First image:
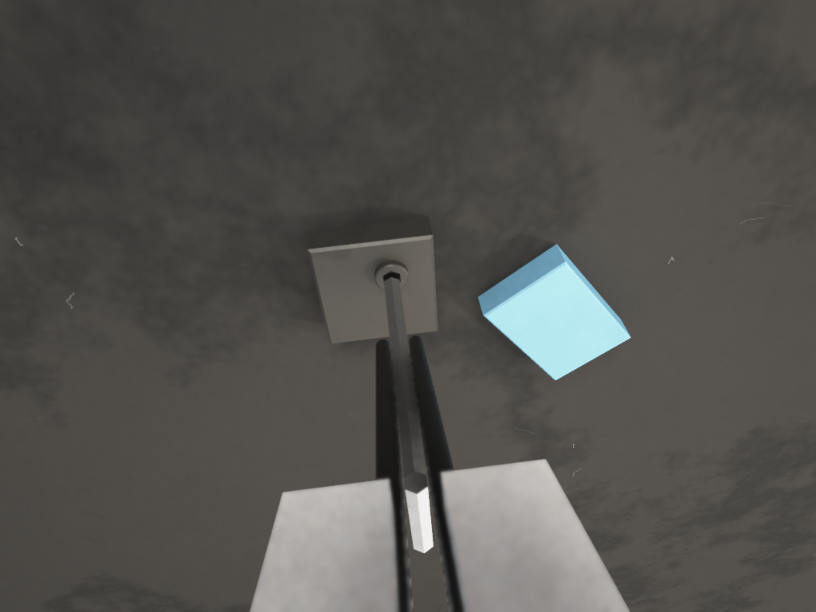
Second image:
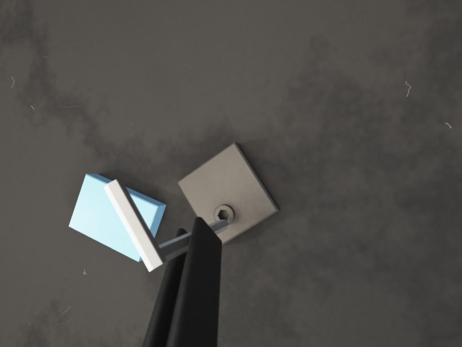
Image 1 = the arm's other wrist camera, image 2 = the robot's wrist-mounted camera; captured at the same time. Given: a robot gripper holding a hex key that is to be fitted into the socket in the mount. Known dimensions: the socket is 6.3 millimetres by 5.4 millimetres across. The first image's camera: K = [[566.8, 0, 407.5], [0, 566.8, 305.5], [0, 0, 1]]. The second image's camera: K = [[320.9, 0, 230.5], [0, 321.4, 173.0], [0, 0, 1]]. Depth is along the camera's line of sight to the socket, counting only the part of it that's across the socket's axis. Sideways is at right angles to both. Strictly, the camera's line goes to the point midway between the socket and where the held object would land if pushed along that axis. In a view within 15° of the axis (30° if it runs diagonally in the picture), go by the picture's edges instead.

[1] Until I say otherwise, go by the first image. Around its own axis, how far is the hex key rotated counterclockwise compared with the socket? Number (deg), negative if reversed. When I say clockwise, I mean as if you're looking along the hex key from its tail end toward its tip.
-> 0

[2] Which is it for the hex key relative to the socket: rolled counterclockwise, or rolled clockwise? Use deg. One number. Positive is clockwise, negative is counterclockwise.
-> 0

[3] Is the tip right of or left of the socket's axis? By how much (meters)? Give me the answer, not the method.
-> left, 0.0001 m

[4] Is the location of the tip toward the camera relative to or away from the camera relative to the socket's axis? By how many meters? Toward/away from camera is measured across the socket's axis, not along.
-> toward, 0.0042 m

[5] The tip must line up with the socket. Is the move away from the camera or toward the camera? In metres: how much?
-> away, 0.0042 m
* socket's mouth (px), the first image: (391, 278)
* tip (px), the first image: (392, 283)
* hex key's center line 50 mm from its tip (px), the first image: (408, 418)
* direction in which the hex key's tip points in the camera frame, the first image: [-0.10, -0.66, 0.74]
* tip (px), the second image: (223, 224)
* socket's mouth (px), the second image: (223, 215)
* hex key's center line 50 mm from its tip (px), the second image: (180, 244)
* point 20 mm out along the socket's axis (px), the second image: (210, 220)
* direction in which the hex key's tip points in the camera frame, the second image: [0.26, 0.02, 0.97]
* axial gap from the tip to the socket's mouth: 0.0074 m
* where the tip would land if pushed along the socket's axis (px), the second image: (228, 222)
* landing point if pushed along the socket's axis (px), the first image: (390, 268)
